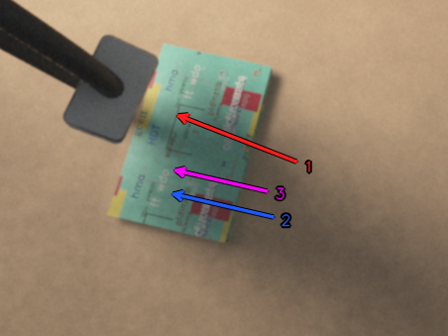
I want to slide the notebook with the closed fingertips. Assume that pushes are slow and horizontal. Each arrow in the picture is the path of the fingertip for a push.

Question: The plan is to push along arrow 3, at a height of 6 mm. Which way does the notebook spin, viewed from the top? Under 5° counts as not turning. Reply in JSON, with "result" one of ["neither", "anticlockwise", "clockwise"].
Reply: {"result": "clockwise"}

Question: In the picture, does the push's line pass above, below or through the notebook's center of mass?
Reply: Below it

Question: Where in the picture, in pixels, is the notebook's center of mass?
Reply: (194, 139)

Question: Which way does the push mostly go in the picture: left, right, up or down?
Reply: left

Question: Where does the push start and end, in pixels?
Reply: From (266, 191) to (176, 170)
